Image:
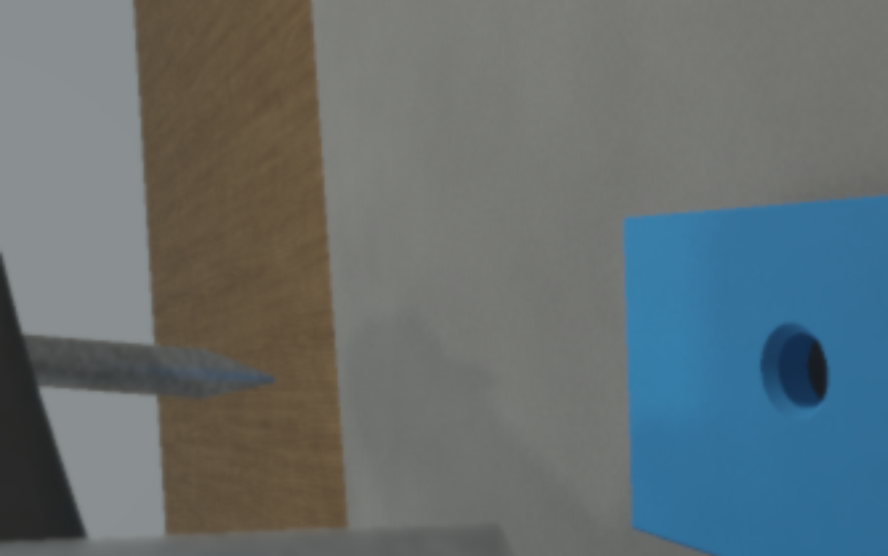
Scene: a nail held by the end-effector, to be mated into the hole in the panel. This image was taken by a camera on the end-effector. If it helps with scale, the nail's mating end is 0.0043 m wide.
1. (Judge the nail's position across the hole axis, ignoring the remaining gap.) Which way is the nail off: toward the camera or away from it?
Away from the camera, 8.2 mm.
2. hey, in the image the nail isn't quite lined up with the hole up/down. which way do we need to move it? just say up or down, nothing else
down
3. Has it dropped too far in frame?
No
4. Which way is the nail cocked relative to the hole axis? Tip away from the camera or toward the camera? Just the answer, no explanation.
Away
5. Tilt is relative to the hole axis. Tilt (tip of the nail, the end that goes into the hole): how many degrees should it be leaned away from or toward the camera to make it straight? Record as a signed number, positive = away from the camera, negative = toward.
-5.8°
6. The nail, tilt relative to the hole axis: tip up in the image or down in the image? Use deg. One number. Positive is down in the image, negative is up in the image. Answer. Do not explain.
7.1
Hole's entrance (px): [793, 371]
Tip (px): [273, 379]
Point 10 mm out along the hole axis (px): [669, 377]
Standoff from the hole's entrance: 39.3 mm
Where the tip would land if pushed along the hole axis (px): [726, 357]
